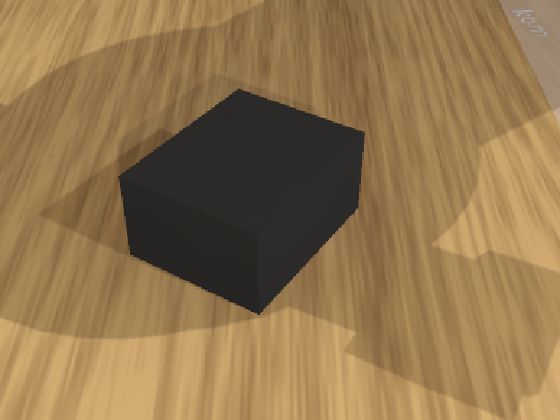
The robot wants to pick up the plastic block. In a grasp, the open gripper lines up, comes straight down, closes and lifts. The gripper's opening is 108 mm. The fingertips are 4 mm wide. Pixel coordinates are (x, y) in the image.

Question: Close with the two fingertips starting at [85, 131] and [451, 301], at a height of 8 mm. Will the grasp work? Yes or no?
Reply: Yes
